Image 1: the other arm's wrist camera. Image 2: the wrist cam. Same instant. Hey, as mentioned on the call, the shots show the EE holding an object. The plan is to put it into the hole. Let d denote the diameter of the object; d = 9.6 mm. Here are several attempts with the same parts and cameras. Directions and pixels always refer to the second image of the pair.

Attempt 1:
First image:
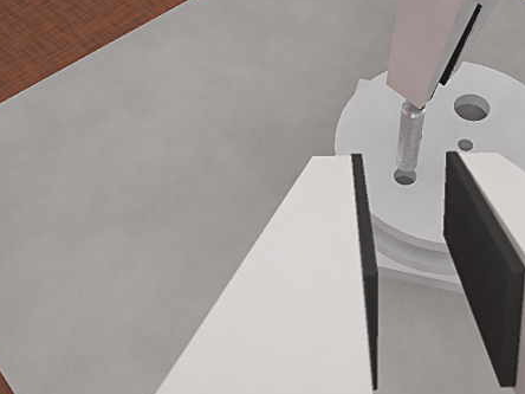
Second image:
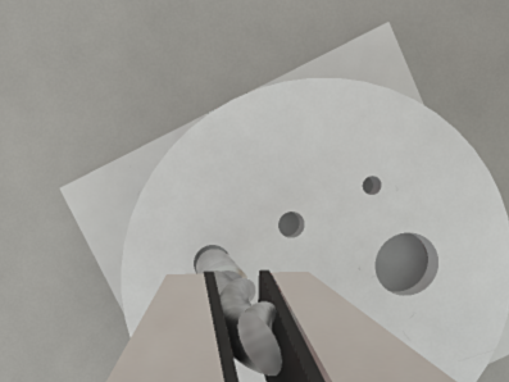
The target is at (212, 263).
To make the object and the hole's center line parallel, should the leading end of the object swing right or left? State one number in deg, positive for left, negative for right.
0

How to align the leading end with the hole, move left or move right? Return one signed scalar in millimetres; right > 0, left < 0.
0.1

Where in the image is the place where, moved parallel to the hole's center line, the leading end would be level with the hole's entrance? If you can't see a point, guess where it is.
(211, 262)

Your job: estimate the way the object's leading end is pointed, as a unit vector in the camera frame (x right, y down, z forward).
[0.00, -0.15, 0.99]

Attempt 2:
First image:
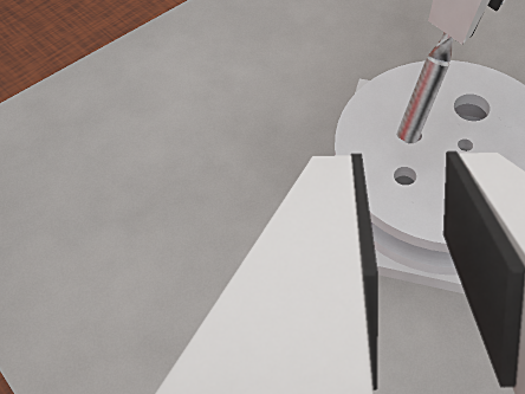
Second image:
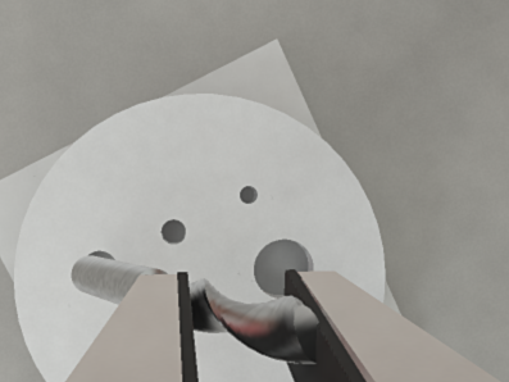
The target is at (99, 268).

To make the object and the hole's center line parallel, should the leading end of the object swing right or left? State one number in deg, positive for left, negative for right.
-29

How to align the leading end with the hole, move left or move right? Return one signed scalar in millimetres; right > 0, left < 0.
0.1

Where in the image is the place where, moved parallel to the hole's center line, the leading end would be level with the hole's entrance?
(99, 262)

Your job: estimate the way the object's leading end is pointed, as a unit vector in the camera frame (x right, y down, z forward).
[-0.48, -0.11, 0.87]

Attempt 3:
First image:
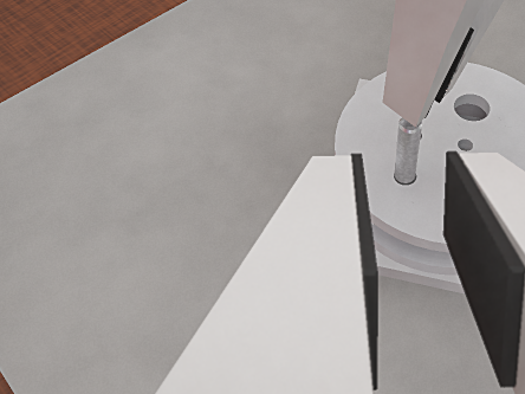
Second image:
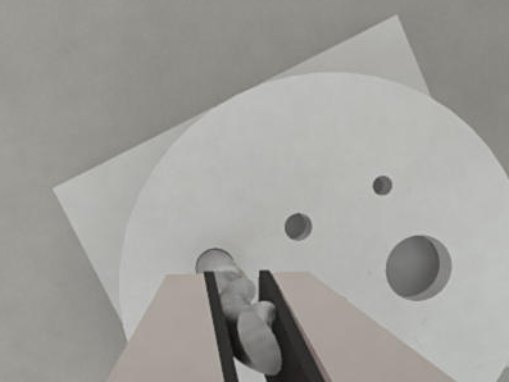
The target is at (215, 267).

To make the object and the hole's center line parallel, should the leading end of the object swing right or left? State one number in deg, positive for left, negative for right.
1

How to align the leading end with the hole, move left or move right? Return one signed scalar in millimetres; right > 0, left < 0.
0.1

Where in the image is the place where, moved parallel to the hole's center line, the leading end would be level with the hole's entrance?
(214, 267)

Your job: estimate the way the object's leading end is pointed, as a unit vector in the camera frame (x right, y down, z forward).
[0.00, -0.15, 0.99]

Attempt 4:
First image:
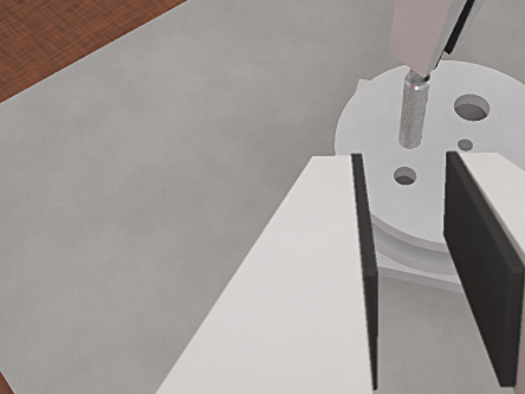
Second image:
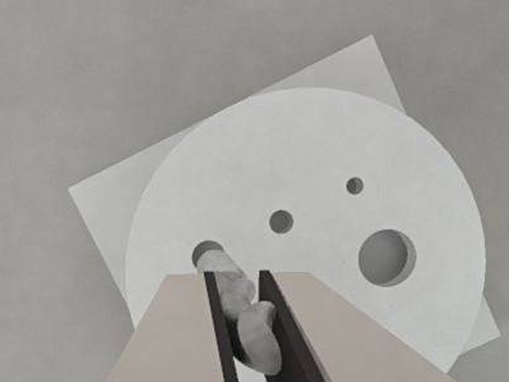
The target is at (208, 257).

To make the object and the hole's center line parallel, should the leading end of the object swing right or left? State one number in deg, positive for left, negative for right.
0

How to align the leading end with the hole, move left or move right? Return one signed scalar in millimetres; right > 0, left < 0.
0.0

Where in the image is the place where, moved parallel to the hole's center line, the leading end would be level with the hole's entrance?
(208, 257)

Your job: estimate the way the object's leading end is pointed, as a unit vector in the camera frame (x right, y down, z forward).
[0.00, -0.15, 0.99]

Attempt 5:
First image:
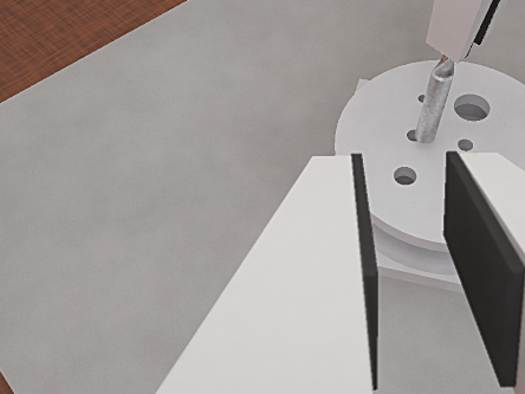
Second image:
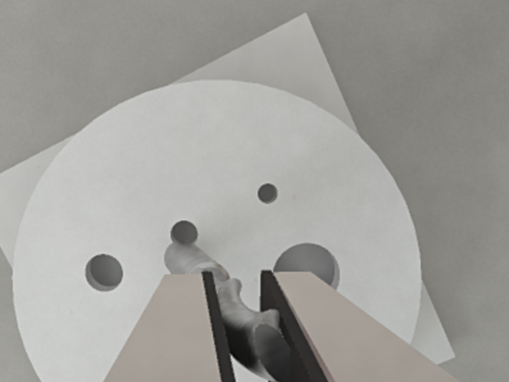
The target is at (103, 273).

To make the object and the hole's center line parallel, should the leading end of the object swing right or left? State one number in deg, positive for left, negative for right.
-11

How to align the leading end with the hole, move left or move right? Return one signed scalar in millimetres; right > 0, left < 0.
-21.3

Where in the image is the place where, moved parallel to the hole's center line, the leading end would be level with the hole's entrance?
(182, 255)

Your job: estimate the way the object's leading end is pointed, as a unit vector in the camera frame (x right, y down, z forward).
[-0.13, -0.20, 0.97]

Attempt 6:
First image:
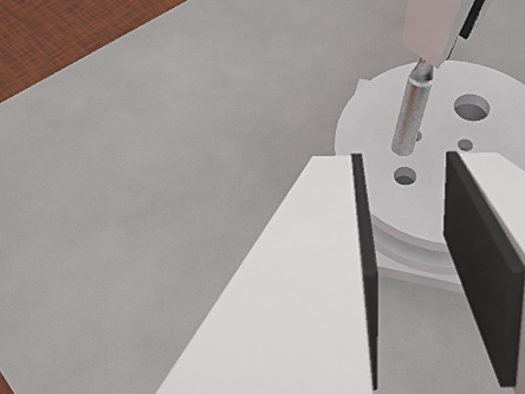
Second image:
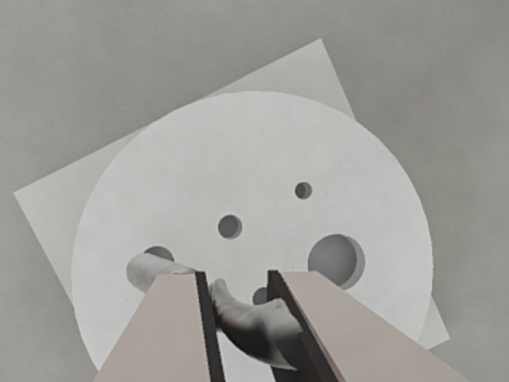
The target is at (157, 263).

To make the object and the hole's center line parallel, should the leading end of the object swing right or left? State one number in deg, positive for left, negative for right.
-13

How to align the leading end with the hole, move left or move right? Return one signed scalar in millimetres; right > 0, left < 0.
4.3

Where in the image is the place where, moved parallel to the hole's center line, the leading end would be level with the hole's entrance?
(142, 261)

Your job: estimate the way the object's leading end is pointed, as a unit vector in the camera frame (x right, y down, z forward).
[-0.27, -0.13, 0.95]
